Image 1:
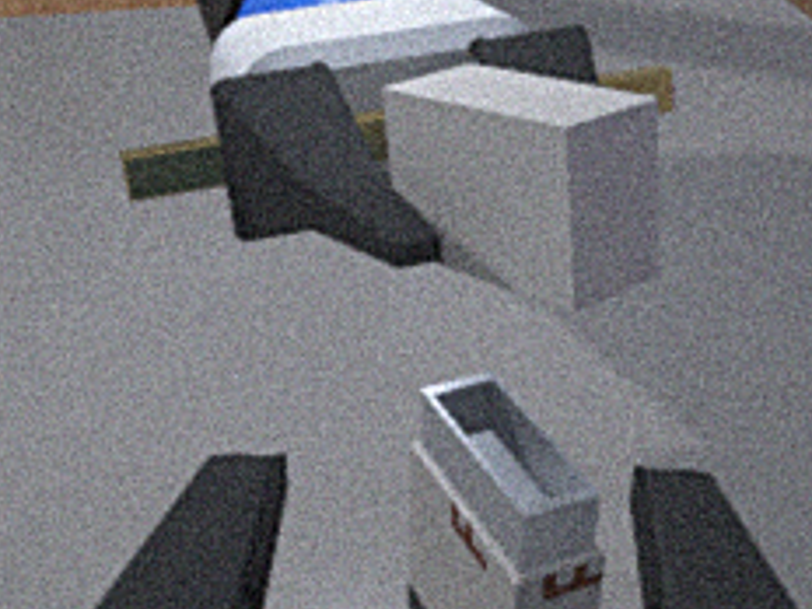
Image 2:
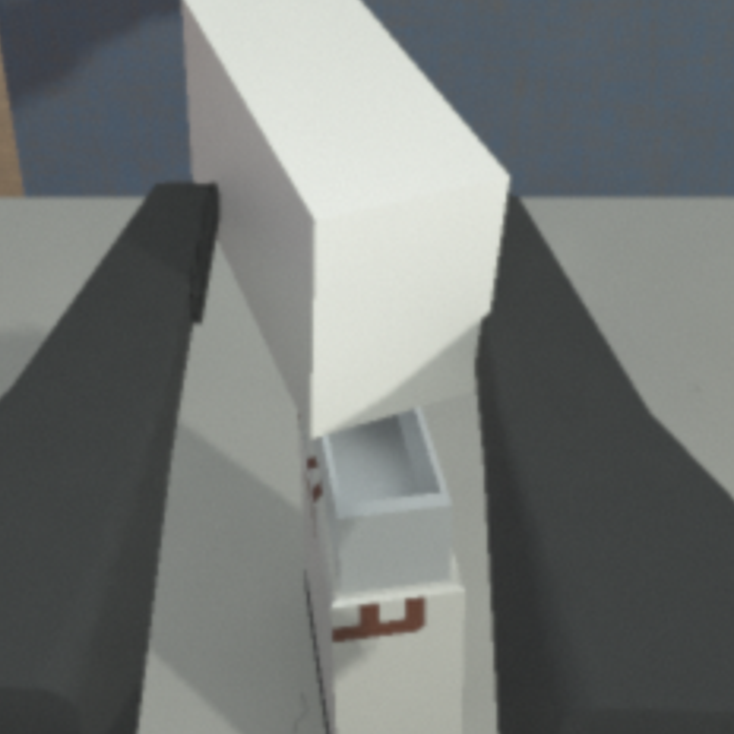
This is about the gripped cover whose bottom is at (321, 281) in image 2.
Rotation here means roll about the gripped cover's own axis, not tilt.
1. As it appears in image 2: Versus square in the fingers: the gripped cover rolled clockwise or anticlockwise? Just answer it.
anticlockwise

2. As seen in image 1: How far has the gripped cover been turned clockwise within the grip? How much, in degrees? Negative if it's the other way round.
-23
